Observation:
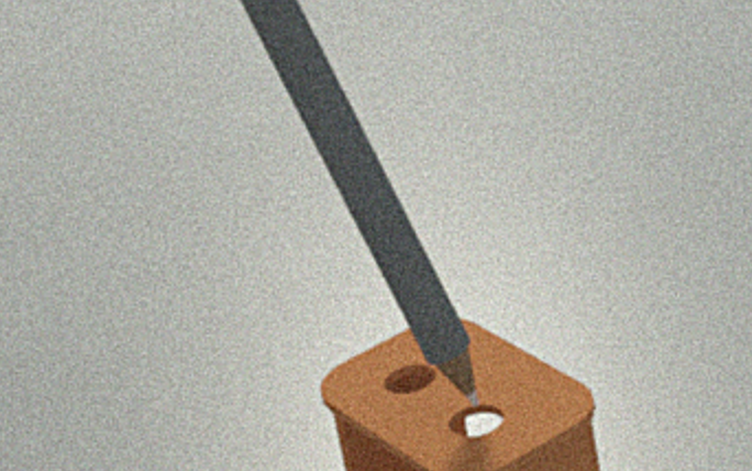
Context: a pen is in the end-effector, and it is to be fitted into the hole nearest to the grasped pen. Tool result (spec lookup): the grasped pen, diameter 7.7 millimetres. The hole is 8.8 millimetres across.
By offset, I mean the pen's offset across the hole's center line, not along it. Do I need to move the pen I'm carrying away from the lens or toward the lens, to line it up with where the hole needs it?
I need to move it toward the lens.
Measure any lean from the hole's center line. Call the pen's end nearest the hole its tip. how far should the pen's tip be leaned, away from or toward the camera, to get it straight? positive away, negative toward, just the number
+5.5°
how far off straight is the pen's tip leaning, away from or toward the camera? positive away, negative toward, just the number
-5.5°
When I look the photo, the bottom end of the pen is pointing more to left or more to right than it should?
right
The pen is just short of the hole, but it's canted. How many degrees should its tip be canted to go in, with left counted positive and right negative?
+15.0°
